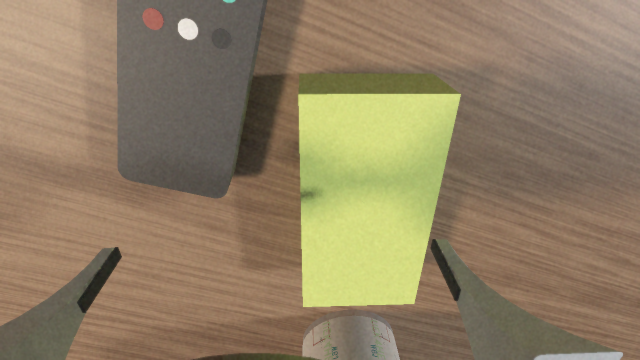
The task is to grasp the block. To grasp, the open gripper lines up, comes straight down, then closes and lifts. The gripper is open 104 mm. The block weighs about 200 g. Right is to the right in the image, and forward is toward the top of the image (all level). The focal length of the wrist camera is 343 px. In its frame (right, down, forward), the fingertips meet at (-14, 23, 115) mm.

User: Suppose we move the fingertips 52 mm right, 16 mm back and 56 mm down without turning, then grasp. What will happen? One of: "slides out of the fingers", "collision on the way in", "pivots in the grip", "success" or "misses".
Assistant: success

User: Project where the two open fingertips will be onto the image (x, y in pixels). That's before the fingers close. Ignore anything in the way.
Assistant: (287, 195) and (490, 191)

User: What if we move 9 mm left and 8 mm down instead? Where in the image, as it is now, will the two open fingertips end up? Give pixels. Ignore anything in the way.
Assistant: (104, 236) and (399, 229)

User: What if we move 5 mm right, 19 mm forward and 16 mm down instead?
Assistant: (141, 178) and (440, 173)

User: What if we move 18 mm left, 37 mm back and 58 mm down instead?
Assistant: (156, 230) and (352, 225)

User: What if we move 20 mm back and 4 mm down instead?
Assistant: (141, 284) and (419, 276)
